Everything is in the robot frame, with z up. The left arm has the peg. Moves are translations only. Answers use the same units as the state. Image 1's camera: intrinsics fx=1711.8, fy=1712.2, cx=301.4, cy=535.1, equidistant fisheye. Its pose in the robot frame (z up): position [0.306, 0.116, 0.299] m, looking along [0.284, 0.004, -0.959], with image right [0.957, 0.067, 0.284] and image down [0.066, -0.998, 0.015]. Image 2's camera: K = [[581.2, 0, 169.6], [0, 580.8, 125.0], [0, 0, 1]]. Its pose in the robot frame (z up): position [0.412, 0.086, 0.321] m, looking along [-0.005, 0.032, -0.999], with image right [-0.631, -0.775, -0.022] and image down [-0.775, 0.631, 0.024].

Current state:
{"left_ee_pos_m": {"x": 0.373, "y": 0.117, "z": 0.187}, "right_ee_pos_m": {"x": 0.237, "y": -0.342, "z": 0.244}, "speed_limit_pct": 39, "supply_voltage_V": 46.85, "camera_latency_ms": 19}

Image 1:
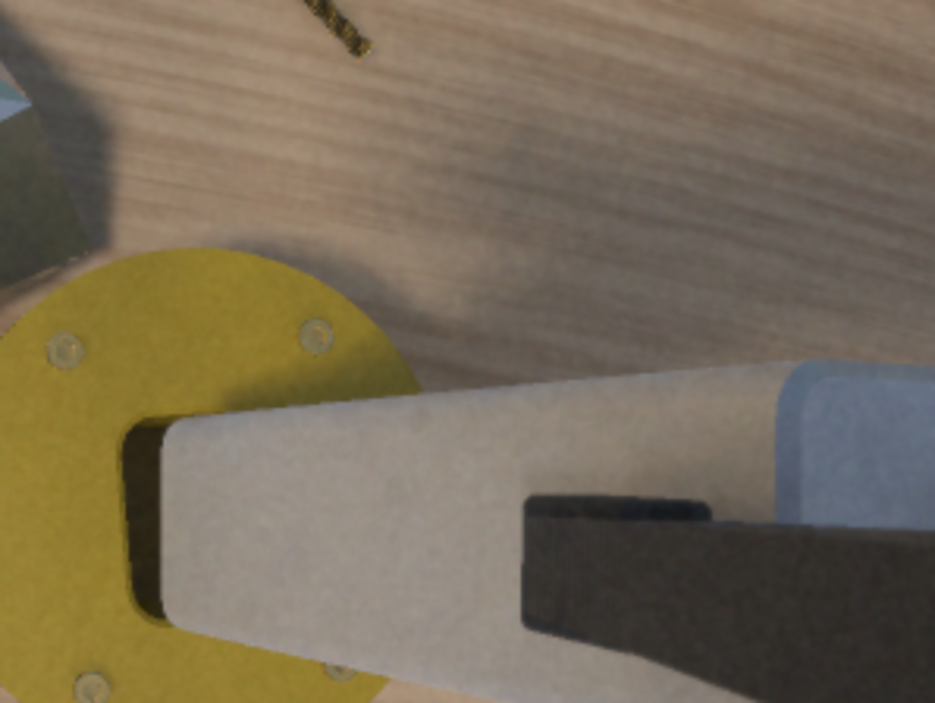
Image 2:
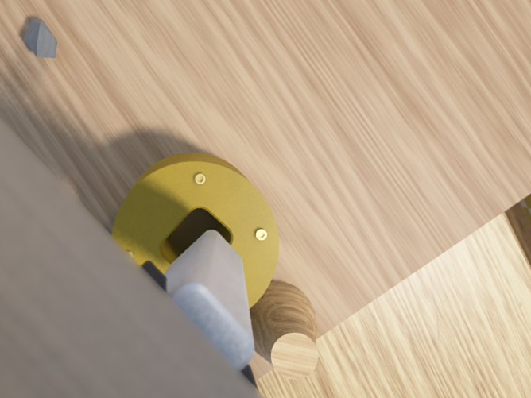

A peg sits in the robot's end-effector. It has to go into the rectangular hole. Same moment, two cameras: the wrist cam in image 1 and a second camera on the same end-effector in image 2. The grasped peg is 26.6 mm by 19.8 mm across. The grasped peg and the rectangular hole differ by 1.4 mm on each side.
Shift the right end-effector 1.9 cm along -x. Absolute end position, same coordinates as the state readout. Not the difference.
{"x": 0.218, "y": -0.342, "z": 0.244}
